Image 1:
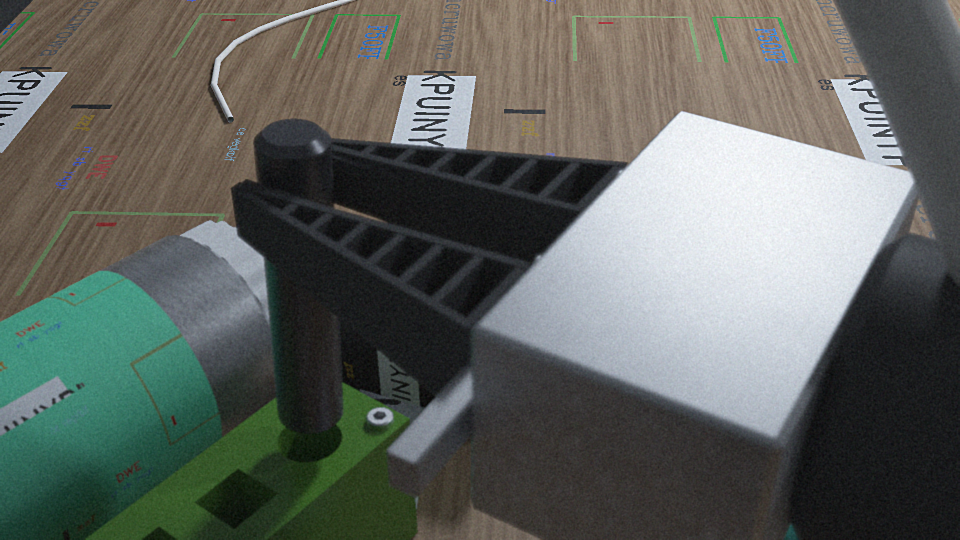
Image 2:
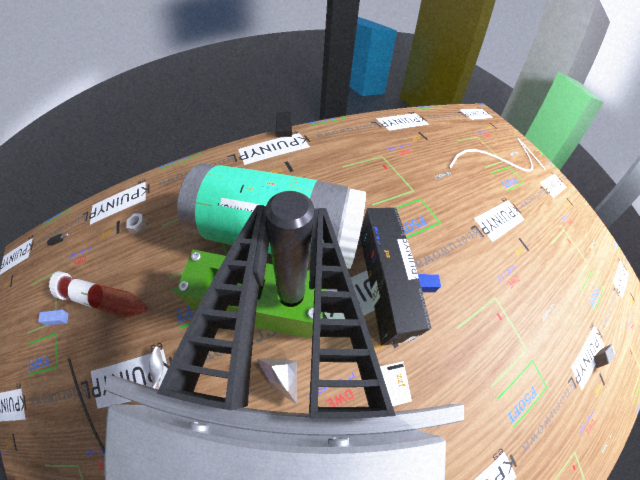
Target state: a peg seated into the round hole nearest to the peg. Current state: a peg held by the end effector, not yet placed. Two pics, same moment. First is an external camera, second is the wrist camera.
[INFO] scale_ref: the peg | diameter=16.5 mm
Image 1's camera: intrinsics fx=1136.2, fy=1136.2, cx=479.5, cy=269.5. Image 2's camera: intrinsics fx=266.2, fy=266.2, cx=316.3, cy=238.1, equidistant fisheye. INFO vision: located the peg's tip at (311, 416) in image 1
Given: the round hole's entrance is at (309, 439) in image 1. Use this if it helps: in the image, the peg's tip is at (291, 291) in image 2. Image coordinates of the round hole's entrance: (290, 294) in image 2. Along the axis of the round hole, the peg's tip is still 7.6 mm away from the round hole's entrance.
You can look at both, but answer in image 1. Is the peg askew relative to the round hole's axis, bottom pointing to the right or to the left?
Left

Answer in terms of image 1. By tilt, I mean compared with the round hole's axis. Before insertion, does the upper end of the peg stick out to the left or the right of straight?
right

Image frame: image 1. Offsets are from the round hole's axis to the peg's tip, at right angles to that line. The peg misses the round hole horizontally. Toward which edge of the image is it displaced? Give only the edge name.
right

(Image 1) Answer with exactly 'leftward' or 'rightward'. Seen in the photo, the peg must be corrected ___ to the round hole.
leftward
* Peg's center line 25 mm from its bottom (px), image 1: (305, 339)
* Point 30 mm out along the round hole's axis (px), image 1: (297, 348)
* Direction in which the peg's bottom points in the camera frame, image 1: [-0.03, 0.82, 0.57]
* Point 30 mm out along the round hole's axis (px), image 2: (288, 273)
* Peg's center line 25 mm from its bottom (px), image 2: (290, 274)
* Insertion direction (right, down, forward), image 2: [-0.04, 0.56, 0.83]
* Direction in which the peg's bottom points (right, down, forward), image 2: [-0.08, 0.52, 0.85]
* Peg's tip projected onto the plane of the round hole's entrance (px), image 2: (291, 295)
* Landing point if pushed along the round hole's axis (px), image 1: (314, 439)

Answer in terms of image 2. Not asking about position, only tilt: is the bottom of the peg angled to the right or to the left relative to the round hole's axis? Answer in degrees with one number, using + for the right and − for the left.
-2

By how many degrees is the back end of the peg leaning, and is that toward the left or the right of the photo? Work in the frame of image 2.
2°, toward the right.
